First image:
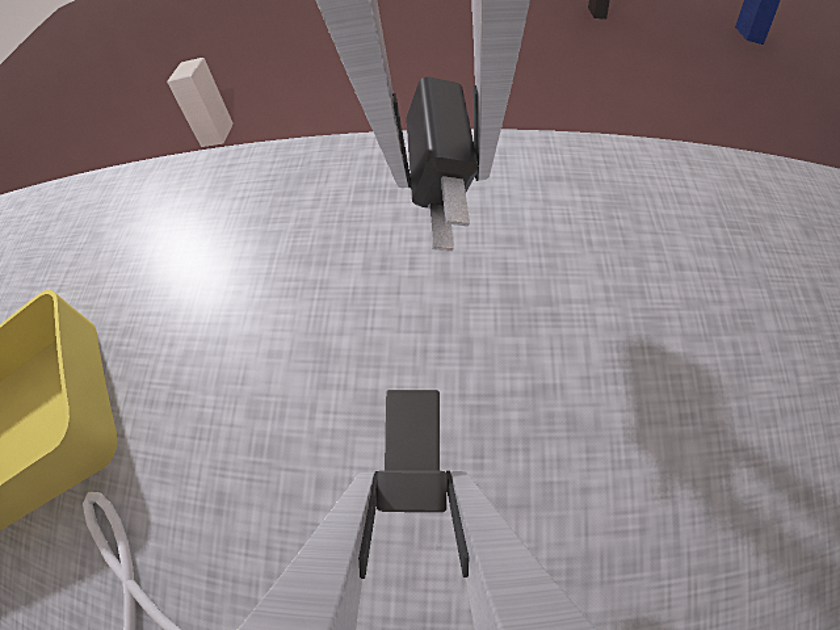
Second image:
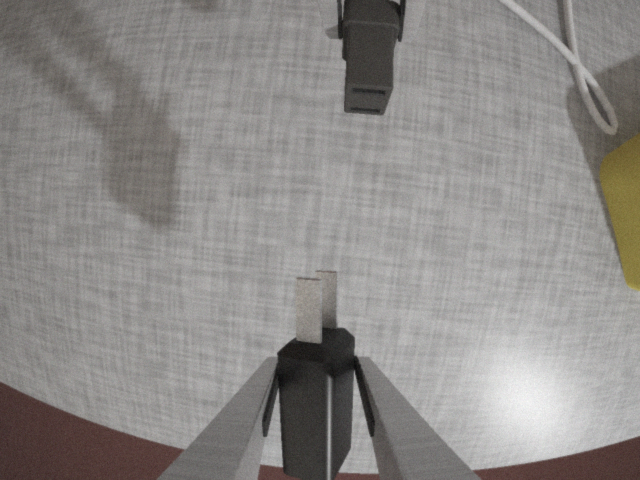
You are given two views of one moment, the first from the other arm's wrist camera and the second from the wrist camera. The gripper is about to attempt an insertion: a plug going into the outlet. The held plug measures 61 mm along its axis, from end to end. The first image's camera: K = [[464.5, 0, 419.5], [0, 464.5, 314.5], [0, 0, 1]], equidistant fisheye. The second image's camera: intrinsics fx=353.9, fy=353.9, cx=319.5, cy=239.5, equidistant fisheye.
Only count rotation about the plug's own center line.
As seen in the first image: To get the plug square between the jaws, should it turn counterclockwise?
yes
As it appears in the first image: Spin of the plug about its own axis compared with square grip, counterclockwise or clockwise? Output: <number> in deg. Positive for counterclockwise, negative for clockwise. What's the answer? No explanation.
-21
